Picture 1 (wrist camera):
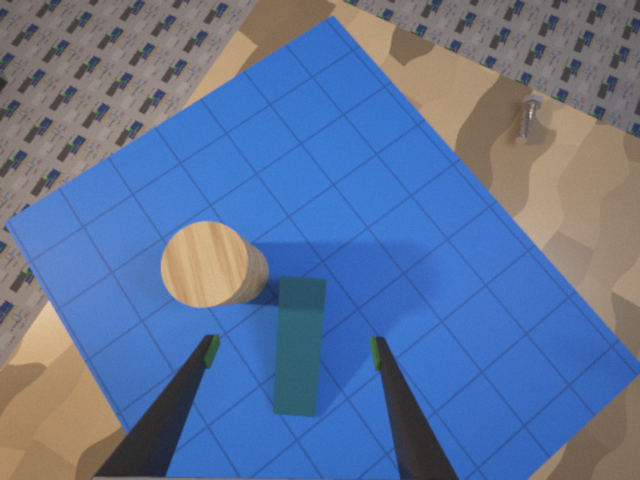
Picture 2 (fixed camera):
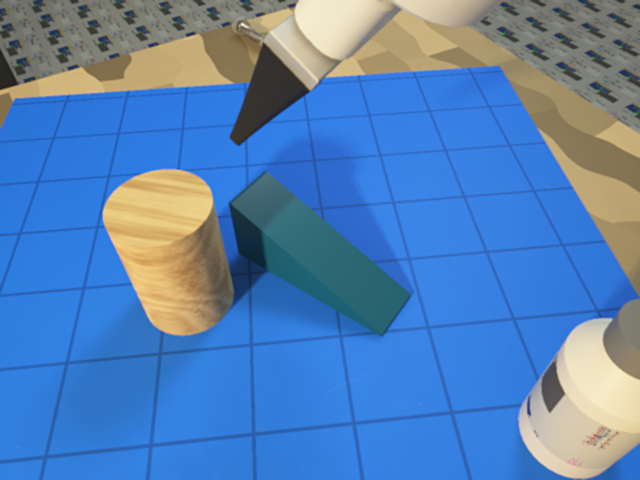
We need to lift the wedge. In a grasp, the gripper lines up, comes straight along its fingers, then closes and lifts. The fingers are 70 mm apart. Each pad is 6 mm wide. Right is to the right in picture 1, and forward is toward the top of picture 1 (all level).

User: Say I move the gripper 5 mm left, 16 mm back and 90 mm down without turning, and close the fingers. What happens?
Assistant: The fingers miss it, and close on air.

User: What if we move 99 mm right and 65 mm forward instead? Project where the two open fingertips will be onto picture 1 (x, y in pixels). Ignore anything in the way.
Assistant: (422, 204) and (560, 206)

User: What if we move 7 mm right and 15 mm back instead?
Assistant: (234, 372) and (387, 374)
